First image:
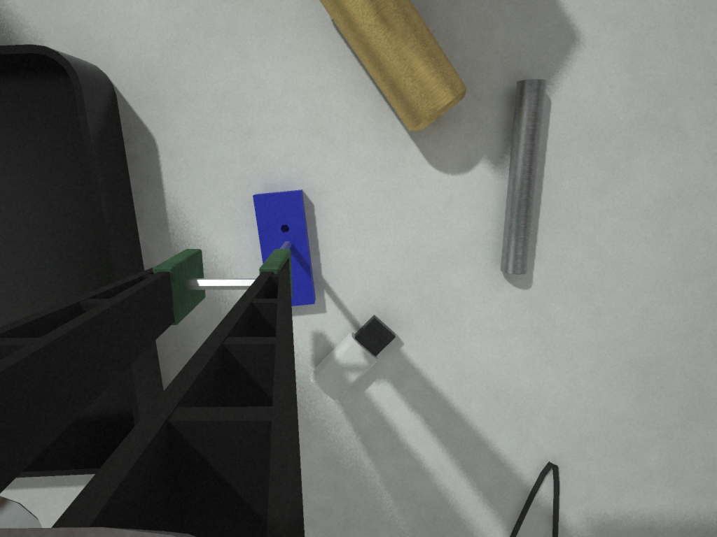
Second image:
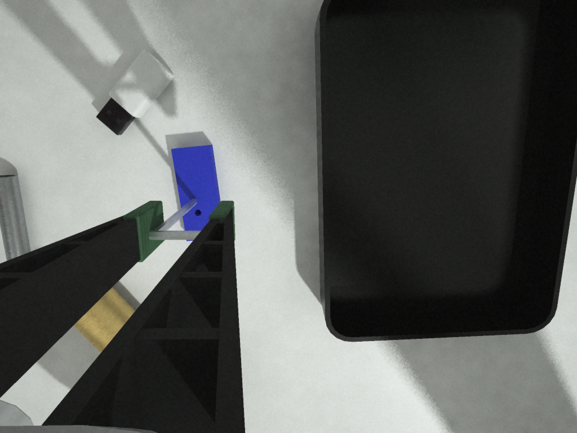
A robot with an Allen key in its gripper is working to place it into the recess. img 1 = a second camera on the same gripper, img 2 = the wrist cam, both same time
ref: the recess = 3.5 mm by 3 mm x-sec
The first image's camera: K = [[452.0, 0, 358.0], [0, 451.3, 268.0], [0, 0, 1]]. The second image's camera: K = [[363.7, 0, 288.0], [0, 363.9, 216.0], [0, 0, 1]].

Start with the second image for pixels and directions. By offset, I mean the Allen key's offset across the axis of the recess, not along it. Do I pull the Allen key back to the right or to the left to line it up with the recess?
right
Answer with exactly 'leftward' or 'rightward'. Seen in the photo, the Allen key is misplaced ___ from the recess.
leftward
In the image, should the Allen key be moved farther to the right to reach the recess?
Yes
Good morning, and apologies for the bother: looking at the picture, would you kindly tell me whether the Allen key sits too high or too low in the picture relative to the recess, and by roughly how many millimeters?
Too high, by 6 mm
